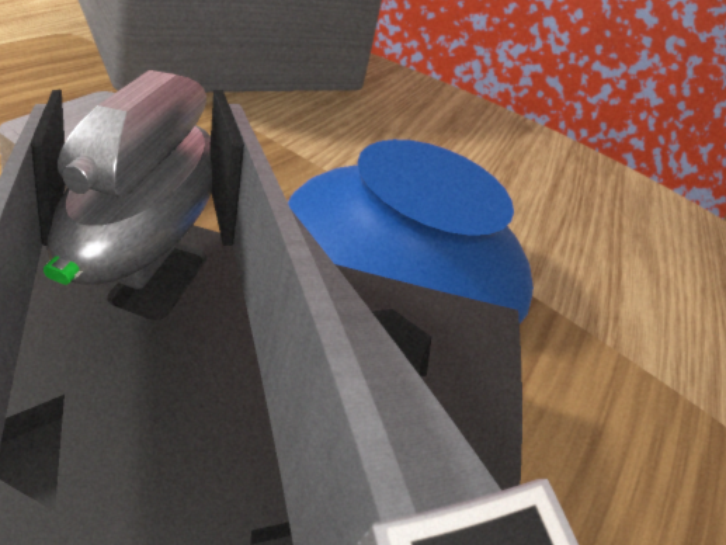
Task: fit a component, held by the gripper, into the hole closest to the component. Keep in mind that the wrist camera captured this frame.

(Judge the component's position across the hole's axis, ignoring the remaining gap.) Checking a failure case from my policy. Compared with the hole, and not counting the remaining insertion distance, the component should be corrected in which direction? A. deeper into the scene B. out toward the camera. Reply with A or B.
B

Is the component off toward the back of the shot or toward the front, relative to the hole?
Toward the back

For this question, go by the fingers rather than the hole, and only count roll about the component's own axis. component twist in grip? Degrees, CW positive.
+29°

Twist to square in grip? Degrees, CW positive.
-29°

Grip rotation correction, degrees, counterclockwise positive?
+29°

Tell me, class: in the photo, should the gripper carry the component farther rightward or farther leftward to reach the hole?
It should carry it farther rightward.

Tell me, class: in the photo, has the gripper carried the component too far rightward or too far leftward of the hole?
It has carried it too far leftward.
